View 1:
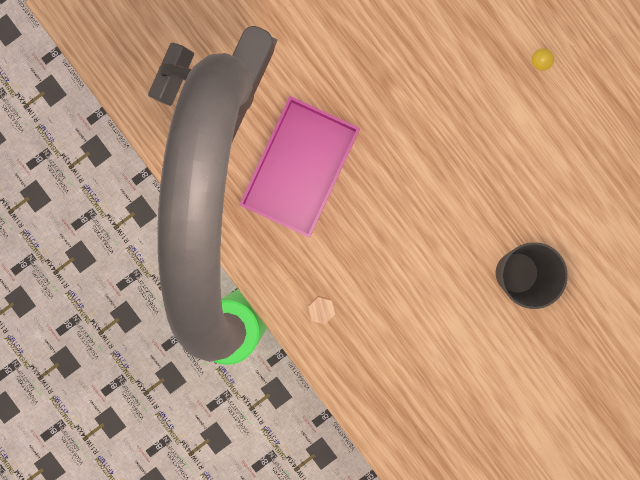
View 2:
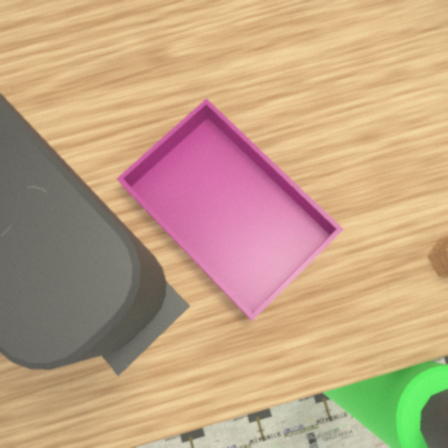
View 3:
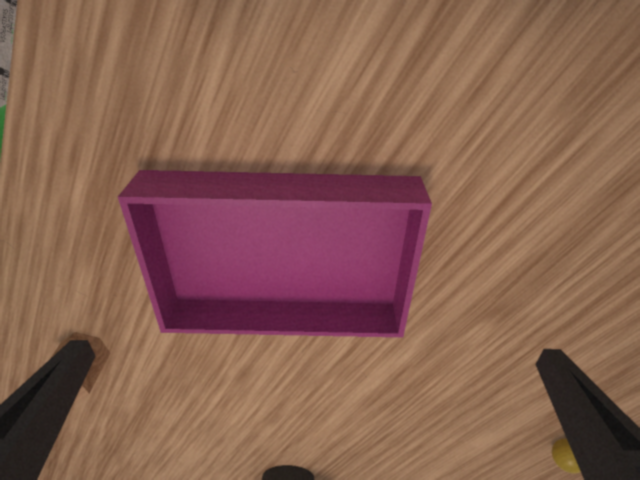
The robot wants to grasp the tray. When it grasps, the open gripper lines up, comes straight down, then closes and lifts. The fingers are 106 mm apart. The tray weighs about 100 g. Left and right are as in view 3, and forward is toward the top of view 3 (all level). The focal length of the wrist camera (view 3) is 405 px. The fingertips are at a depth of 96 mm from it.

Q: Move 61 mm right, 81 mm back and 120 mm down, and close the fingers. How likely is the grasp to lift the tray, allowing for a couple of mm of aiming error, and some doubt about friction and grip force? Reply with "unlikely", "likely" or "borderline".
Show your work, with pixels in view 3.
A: Open fingertips: (332, 273) and (510, 277)
Their height above the table: 35 mm
Way in: clear.
Between the pads: nothing. They close 3 mm short of it.
Answer: unlikely

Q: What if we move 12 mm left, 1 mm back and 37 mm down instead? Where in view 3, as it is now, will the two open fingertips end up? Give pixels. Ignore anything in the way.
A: (109, 254) and (447, 261)
